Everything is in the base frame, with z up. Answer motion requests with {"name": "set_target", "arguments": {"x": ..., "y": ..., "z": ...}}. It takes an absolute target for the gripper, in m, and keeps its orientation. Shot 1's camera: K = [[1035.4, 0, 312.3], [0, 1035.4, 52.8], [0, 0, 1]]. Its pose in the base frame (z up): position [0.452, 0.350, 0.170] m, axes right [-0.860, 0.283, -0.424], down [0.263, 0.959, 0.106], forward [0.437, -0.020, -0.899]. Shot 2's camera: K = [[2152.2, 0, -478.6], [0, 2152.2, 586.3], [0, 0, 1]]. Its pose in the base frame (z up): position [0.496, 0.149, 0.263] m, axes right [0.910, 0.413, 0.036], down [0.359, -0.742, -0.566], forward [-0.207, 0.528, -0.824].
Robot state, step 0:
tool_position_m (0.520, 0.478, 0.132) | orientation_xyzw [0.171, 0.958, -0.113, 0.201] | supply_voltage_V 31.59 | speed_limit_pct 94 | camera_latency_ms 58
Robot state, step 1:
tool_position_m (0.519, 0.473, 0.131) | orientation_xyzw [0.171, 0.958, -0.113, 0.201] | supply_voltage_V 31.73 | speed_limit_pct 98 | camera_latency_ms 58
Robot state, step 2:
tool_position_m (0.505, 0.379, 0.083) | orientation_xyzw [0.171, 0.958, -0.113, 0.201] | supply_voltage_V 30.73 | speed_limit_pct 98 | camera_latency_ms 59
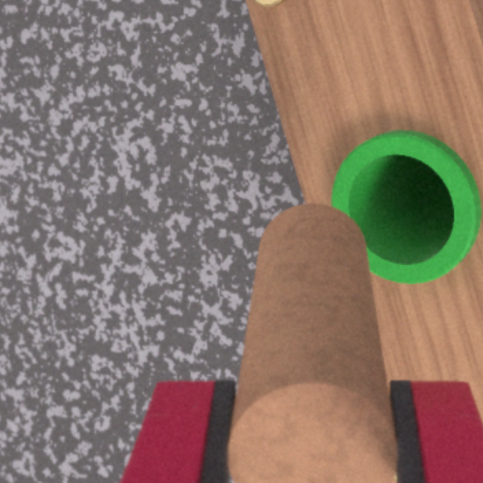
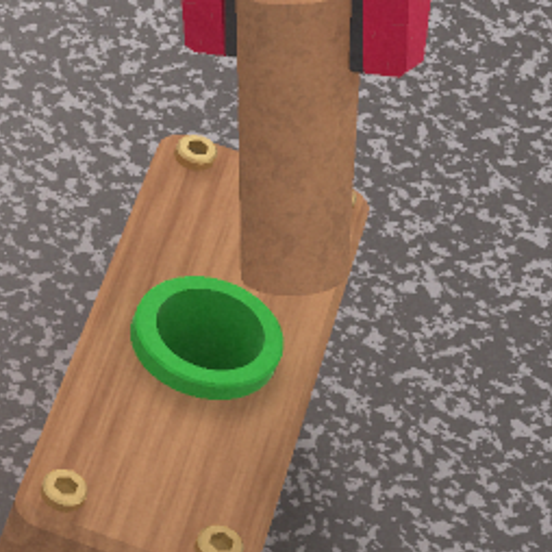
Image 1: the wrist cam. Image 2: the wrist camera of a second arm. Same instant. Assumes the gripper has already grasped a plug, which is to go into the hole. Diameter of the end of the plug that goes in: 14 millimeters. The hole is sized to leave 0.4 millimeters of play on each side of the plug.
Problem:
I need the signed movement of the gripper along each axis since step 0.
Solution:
(-0.015, -0.099, -0.049)

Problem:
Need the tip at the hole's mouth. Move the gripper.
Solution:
{"name": "set_target", "arguments": {"x": 0.498, "y": 0.378, "z": 0.069}}

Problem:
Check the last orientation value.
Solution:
[0.171, 0.958, -0.113, 0.201]
